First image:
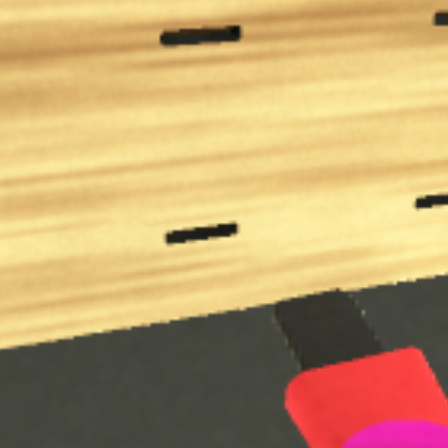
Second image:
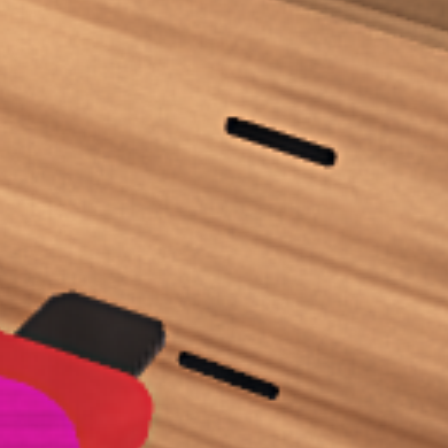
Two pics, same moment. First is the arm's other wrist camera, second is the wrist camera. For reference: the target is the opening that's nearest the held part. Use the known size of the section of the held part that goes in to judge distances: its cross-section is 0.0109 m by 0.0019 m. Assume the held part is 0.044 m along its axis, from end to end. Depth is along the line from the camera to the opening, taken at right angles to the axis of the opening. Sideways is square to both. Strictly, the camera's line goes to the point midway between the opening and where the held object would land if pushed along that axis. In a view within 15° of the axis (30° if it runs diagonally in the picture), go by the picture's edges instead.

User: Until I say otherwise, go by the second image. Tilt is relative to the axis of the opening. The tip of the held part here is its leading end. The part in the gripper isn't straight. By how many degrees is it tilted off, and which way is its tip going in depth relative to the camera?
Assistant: 10.0°, tip away from the camera
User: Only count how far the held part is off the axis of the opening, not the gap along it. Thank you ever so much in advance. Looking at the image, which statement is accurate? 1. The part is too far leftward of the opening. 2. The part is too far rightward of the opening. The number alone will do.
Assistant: 1
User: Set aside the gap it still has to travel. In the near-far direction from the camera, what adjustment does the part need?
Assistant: Move it nearer the camera.
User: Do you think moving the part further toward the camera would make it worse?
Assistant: No
